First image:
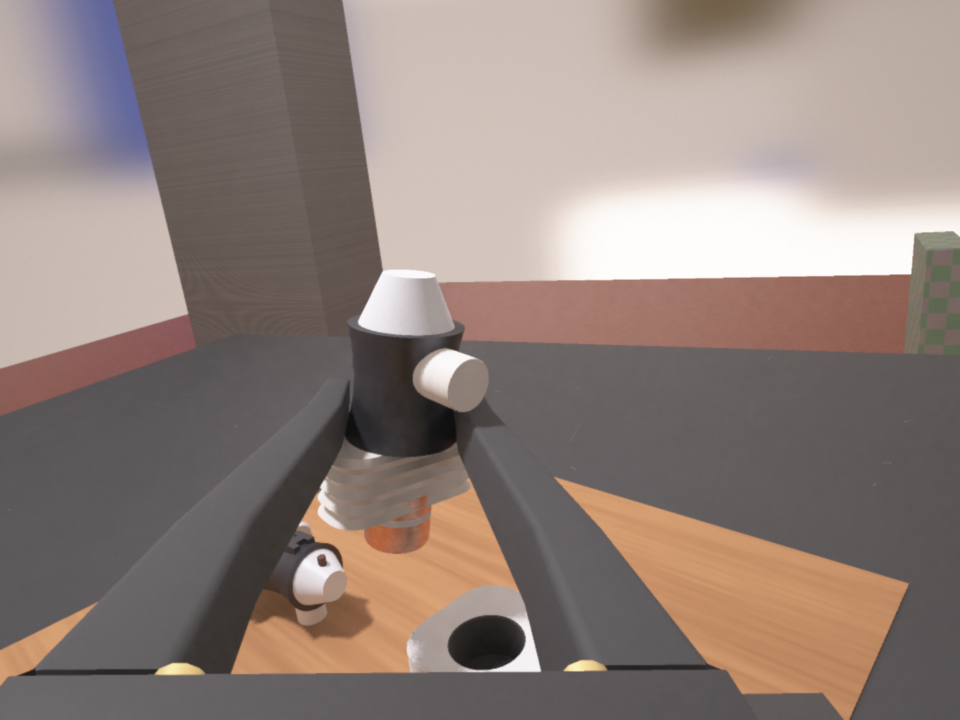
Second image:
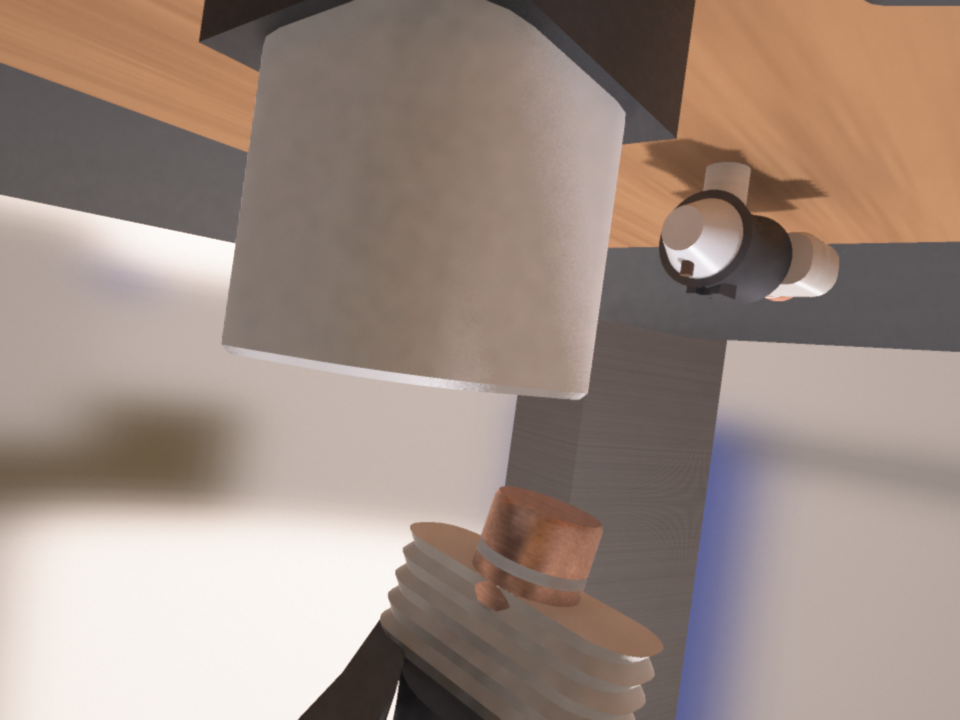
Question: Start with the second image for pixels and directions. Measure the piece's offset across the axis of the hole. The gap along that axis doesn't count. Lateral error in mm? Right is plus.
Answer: 16.9 mm

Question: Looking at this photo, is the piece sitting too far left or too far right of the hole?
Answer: It's sitting too far right.

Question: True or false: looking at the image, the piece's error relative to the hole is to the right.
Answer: True

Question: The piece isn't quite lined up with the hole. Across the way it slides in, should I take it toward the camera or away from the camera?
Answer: toward

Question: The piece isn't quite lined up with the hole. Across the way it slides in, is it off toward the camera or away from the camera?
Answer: away

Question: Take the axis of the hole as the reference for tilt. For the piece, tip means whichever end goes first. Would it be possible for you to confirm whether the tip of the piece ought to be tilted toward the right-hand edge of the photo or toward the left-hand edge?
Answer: It ought to be tilted toward the left-hand edge.

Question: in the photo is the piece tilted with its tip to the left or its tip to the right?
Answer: right
